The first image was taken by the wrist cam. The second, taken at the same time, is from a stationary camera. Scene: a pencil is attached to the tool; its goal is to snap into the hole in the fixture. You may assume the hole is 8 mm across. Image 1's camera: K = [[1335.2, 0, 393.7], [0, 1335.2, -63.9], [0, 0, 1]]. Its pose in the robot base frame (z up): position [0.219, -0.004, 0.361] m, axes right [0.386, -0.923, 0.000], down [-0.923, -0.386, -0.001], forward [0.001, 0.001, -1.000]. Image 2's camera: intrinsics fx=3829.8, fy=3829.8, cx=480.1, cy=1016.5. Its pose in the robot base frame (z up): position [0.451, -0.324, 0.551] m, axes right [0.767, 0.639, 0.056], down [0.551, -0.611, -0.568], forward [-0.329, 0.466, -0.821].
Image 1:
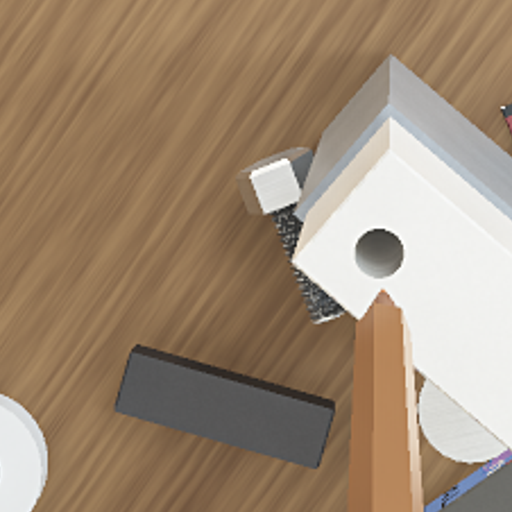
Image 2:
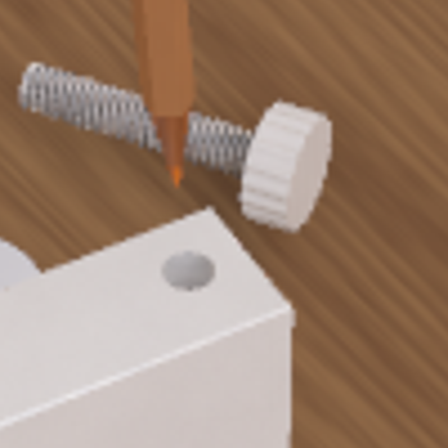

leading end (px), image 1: (383, 290)
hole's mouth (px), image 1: (379, 253)
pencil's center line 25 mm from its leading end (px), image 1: (383, 354)
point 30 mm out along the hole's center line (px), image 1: (376, 305)
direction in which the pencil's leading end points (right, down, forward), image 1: [-0.01, -0.06, 1.00]
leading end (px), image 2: (177, 183)
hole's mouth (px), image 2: (188, 270)
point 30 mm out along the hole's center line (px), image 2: (187, 115)
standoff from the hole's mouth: 17 mm
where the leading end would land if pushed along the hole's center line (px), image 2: (178, 272)
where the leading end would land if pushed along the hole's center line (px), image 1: (383, 262)

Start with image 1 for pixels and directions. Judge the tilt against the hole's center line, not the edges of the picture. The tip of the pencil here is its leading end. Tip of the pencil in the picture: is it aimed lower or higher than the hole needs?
higher

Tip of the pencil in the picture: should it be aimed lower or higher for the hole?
lower

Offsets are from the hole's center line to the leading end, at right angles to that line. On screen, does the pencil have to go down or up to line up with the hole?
Up

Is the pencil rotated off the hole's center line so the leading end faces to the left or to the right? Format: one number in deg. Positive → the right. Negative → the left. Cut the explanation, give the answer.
-1

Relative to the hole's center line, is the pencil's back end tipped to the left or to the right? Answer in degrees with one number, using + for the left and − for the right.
-1
